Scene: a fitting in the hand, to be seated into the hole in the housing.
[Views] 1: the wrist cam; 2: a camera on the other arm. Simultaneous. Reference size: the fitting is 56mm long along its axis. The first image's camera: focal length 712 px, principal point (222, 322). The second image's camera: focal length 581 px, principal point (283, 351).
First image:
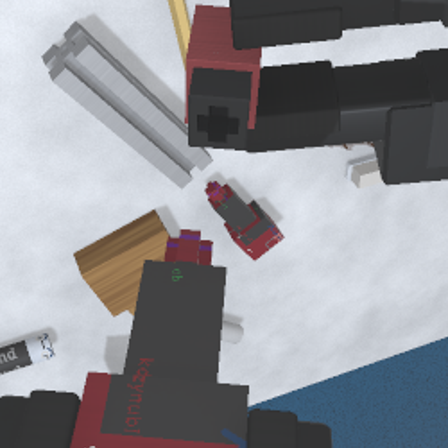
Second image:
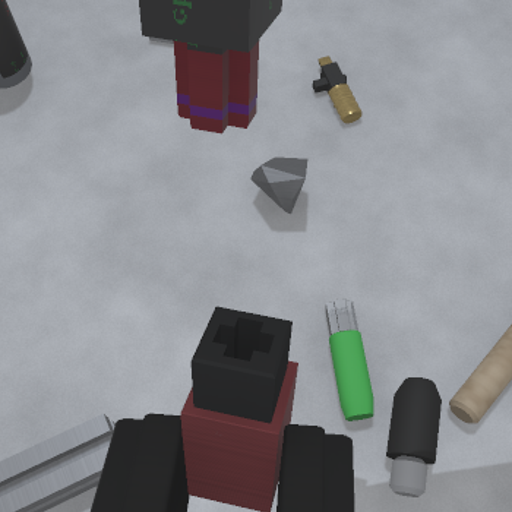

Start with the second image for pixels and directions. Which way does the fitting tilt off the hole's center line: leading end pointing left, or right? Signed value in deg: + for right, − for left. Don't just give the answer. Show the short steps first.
Leading end at (217, 116)
10 mm back along its center line: (216, 12)
If it were straight, that would be at (216, 12)
The difference has a component of 0.0 px right
At about 10.69 px/mm, that's 0.0 / 10.69 = 0.0 mm
Its rear end leans asin(0.0 / 10) = 0° that way
Answer: 0
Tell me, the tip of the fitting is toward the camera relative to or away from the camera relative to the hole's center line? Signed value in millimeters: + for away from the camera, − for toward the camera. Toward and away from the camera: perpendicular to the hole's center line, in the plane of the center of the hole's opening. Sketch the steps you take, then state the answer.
The second image: leading end at (217, 116), hole at (243, 338)
The first image: leading end at (190, 245), hole at (218, 124)
Let g be the gap along the axis, d the offset away from the second image's camera, and s the offset to the right in the second image
s ≈ -3.5 mm
In the second image it looks 23.5 mm out along the axis: 0.71 g + 0.7 d + 0.02 s = 23.5
In the first image it looks -2.3 mm across the axis (right is positive): -0.95 d - 0.31 s = -2.3
Solving: g = 29.7 mm, d = 3.6 mm
Answer: 3.6
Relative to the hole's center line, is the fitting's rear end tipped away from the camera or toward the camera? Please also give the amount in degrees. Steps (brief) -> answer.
If it were straight, the fitting would be seen about 66° from end-on
It's seen about 66° from end-on
Its rear end leans 66 - 66 = 0°
Answer: 0°
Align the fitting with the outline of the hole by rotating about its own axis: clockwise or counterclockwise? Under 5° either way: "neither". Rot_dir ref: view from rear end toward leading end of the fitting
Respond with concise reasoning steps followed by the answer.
Across its leading end, its midline runs from (183, 110) to (252, 122)
Matched to the hole, that would run from (183, 111) to (252, 122)
So it's rolled about 1° clockwise
Answer: neither
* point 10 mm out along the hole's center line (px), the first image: (214, 156)
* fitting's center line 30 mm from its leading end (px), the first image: (170, 390)
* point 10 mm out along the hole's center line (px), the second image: (245, 282)
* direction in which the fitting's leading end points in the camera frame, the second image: [-0.07, 0.70, 0.71]
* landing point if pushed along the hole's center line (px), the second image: (219, 320)
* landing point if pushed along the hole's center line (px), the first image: (204, 142)
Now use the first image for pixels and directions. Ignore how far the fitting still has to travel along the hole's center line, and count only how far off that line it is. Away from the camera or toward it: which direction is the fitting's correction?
Toward the camera.
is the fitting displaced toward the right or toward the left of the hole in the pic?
toward the left
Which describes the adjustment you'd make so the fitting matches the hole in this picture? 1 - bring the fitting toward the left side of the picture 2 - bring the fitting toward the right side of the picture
2
